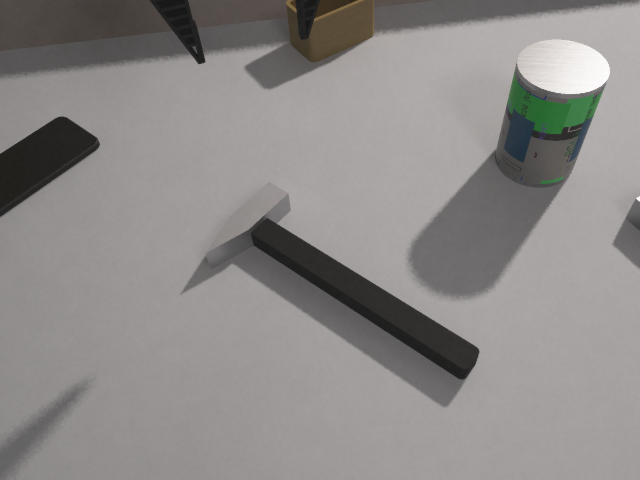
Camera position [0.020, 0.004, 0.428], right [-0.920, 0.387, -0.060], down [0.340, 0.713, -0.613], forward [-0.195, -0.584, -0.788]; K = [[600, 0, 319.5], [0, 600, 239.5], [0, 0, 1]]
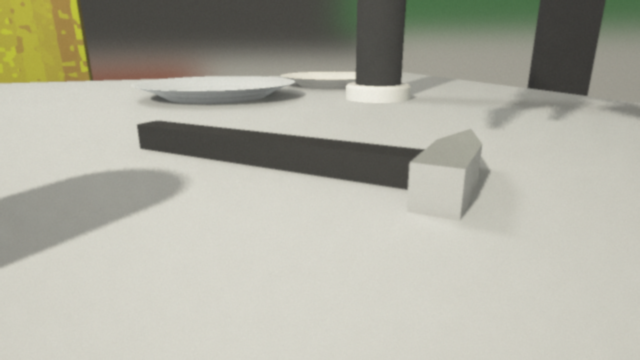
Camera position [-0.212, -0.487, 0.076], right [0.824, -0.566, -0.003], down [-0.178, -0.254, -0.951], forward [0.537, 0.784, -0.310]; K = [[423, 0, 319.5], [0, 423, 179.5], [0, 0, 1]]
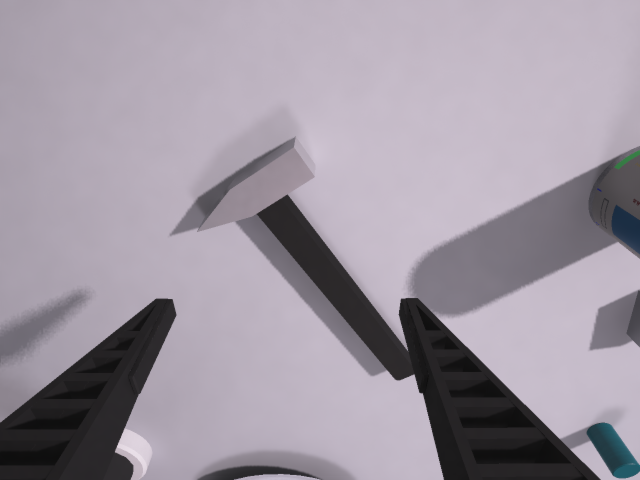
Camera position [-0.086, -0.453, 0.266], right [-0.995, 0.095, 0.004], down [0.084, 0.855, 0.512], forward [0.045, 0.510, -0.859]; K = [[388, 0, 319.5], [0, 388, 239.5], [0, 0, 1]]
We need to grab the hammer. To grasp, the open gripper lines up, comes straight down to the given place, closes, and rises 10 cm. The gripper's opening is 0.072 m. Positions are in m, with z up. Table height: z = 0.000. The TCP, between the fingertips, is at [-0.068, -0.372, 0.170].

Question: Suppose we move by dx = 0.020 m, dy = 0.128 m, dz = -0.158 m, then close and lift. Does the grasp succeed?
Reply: No.

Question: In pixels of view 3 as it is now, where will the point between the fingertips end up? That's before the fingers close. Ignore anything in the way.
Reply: [297, 301]

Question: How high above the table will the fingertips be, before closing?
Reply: 0.012 m

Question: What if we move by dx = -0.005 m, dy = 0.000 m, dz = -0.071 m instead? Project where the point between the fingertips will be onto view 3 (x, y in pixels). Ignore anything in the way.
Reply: [307, 207]

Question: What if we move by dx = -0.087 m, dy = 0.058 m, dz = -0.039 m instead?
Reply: [491, 331]

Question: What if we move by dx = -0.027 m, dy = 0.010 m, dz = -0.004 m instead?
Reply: [371, 316]

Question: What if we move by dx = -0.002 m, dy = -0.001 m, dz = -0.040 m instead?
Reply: [299, 239]

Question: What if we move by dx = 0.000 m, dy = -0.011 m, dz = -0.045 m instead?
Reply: [291, 212]

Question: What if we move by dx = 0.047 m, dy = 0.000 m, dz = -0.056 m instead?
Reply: [192, 232]

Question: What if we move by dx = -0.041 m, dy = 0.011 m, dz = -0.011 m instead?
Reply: [408, 300]

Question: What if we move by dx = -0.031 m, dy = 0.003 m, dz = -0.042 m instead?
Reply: [369, 239]
